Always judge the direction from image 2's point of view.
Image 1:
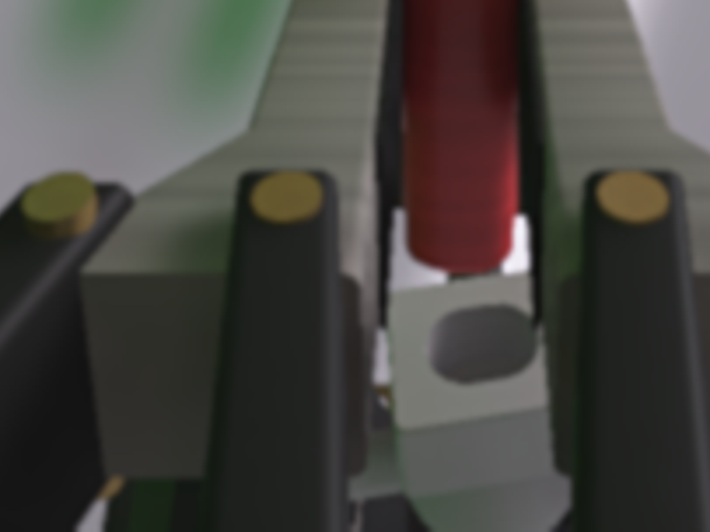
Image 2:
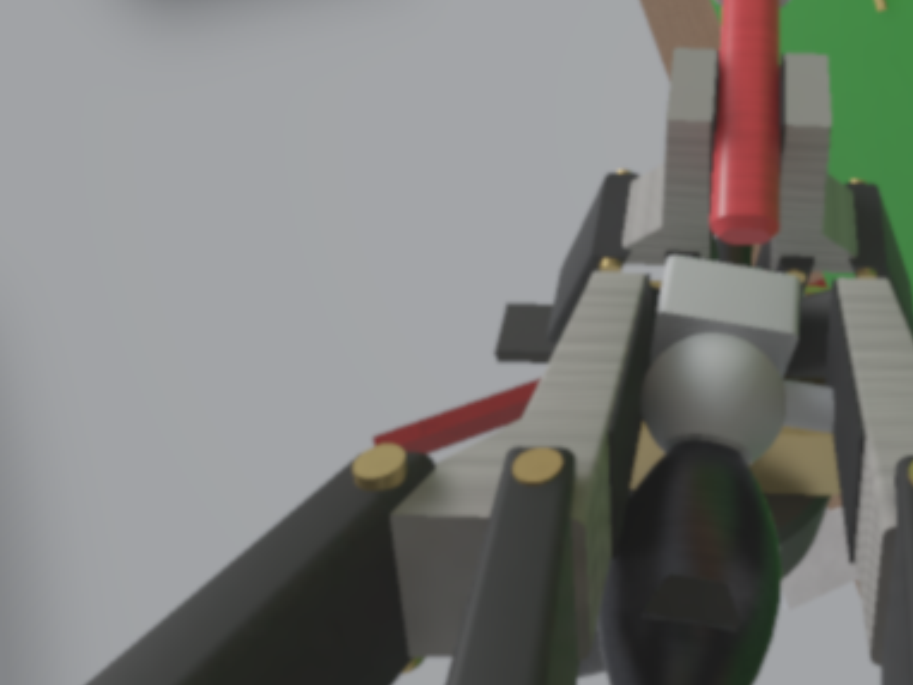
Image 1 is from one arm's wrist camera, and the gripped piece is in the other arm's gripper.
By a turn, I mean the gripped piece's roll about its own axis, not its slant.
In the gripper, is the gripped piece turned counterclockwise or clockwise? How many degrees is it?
clockwise, 8°
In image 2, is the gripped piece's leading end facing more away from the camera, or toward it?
away
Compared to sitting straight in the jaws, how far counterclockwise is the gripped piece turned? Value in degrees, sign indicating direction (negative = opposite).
-8
